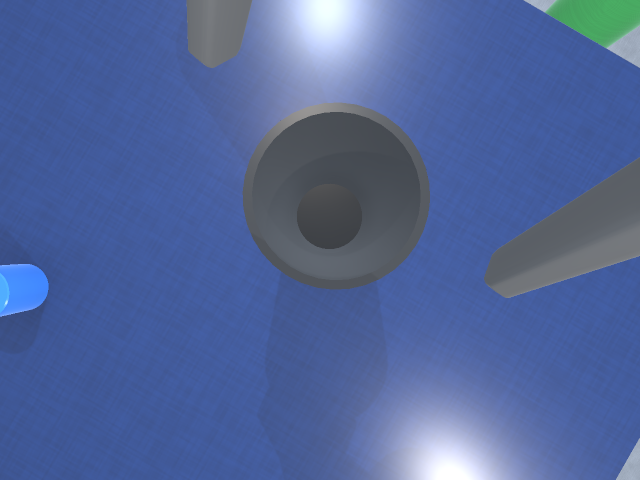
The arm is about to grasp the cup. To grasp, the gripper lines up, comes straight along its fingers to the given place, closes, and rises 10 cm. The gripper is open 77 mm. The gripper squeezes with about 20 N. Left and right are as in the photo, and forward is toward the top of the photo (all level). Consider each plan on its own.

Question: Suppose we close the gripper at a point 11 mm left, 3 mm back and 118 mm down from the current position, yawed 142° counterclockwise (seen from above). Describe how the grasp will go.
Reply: It's held firmly, and lifts cleanly.

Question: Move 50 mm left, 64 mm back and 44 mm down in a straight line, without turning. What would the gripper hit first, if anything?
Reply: Nothing

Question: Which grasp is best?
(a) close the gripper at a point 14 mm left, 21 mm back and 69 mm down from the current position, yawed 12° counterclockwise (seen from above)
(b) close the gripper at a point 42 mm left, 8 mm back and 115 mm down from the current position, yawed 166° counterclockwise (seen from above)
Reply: (a)

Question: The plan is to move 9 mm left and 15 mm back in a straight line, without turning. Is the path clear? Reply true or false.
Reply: true
